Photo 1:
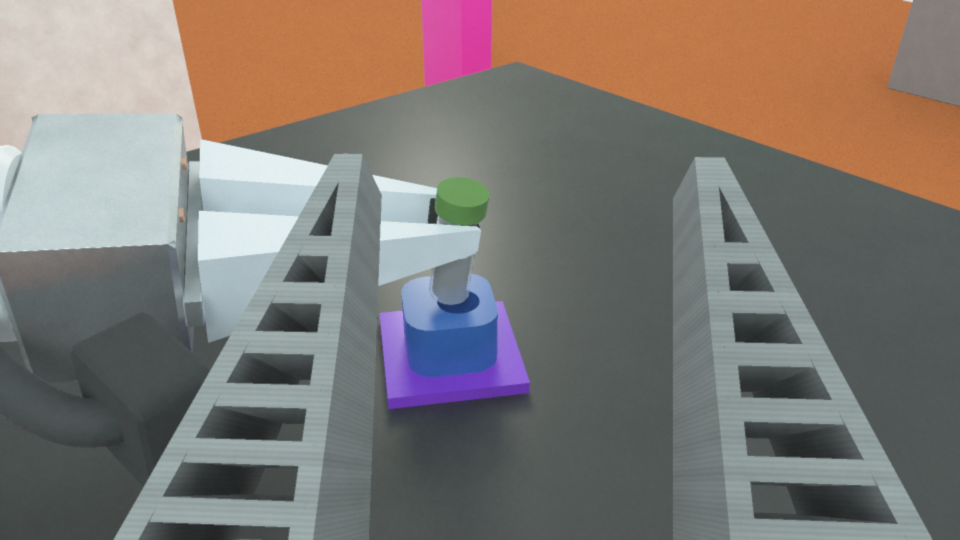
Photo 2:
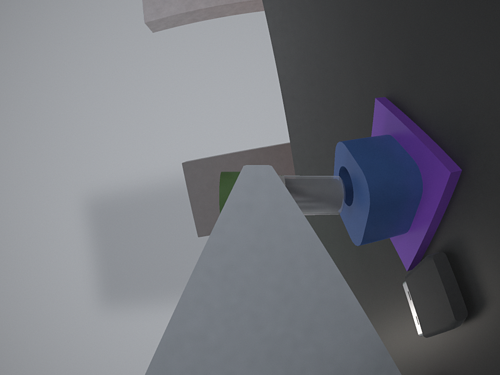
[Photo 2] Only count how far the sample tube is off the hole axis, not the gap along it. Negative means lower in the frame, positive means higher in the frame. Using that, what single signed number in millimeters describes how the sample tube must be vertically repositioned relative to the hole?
+3.6 mm
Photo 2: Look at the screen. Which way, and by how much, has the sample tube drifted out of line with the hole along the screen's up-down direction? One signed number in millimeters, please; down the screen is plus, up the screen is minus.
+3.6 mm
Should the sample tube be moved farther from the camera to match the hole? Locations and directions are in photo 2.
Yes
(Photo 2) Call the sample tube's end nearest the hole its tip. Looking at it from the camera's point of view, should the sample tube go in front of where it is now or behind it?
behind
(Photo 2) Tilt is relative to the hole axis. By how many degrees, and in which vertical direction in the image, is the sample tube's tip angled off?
10° down
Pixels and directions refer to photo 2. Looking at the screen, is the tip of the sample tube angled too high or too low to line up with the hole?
Too low
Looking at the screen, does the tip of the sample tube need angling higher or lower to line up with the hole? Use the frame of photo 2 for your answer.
Higher
